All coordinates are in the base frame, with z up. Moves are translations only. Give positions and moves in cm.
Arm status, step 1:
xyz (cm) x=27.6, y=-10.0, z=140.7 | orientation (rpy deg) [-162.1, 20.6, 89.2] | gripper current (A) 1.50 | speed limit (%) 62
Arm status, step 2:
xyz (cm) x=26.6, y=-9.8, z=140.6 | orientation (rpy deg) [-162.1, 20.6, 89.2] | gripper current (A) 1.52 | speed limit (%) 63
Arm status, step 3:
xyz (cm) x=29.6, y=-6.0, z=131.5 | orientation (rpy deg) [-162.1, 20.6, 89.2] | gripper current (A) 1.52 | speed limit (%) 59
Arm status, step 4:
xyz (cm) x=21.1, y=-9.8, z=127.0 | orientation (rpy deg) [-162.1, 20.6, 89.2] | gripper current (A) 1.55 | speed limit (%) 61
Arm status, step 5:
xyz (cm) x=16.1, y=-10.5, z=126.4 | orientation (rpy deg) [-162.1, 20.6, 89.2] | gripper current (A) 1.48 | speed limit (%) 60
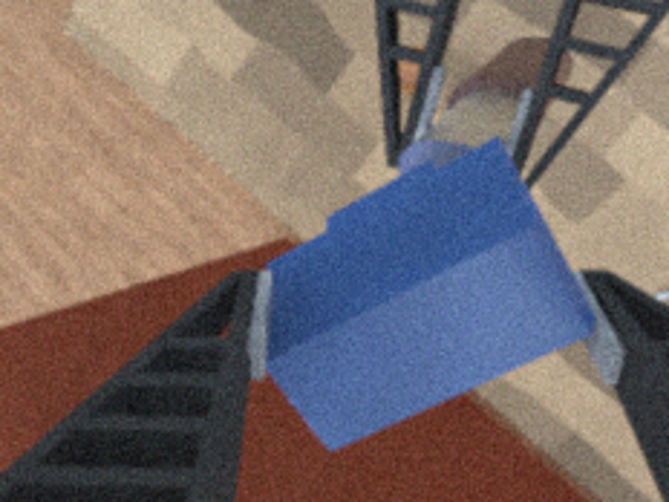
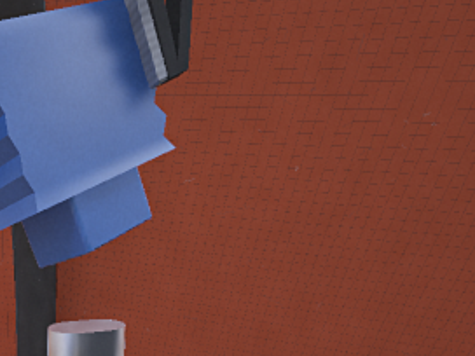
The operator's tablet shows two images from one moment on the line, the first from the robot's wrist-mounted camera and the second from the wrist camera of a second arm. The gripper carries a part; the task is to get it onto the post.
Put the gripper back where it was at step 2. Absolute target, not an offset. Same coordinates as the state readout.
x=26.6, y=-9.8, z=140.6
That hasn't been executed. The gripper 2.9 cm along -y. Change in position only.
x=0.0, y=-2.9, z=0.0
